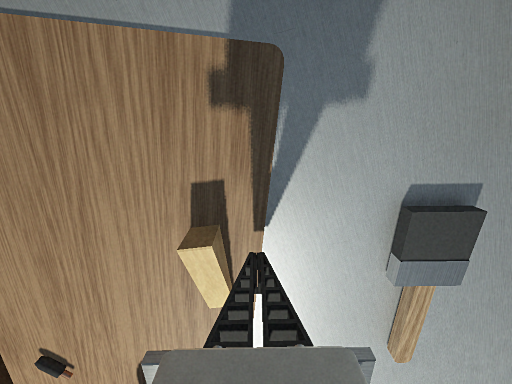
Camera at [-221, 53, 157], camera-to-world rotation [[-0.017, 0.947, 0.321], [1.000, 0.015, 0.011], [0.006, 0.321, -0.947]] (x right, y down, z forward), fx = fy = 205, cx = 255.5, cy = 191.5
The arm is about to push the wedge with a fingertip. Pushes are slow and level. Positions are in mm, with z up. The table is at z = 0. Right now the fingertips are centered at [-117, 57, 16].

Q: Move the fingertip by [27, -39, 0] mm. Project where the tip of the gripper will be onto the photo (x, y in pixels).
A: [210, 282]

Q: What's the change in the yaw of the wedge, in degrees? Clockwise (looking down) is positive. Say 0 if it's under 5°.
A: 29
